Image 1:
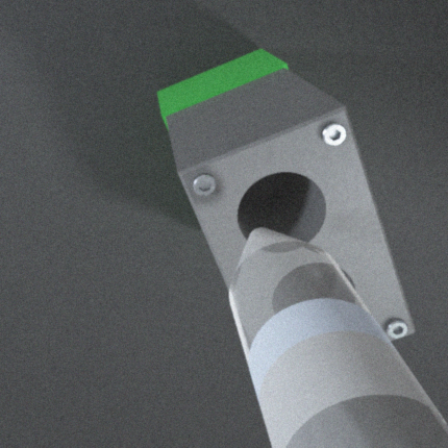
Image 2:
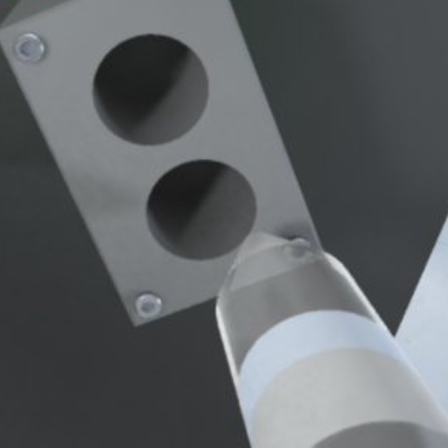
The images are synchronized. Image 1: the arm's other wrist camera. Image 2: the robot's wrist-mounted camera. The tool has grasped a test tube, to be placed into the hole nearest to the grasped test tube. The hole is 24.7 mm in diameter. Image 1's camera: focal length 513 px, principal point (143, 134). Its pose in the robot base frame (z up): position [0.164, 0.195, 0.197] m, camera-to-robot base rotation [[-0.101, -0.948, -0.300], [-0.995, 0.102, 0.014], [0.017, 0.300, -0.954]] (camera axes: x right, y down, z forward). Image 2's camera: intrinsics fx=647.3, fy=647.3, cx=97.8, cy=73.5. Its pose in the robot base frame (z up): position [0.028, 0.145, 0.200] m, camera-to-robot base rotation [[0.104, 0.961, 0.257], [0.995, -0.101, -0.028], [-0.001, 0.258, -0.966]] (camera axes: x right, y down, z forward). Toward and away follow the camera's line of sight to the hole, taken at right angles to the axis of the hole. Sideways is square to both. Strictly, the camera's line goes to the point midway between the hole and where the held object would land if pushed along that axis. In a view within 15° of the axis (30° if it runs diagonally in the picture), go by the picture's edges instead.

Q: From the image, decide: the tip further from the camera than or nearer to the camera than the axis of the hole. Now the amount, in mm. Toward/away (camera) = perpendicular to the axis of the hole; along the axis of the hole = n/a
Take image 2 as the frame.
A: 3.8 mm further
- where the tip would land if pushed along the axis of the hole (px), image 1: (248, 212)
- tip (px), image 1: (260, 238)
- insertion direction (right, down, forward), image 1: [-0.02, -0.30, 0.95]
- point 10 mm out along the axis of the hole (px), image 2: (208, 233)

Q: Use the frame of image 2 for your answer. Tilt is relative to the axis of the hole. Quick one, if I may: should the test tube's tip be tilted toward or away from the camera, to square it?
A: Toward

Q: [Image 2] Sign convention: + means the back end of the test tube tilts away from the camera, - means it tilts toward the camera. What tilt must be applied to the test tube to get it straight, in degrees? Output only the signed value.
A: +2
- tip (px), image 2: (258, 245)
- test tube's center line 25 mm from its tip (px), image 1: (290, 301)
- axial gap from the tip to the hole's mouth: 14.4 mm
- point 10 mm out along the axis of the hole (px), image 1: (292, 230)
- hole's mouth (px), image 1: (281, 213)
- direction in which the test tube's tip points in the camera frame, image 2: [0.01, -0.23, 0.97]
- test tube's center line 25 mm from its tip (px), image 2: (292, 320)

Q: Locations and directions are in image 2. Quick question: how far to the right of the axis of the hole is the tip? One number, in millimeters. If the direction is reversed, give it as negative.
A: 8.4
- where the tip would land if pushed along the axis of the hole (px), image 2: (242, 212)
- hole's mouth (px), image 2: (201, 211)

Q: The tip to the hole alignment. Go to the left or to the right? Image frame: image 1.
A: right

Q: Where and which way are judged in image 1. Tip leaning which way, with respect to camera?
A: Toward the camera.

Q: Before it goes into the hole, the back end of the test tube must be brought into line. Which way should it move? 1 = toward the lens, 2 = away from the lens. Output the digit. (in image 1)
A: 1
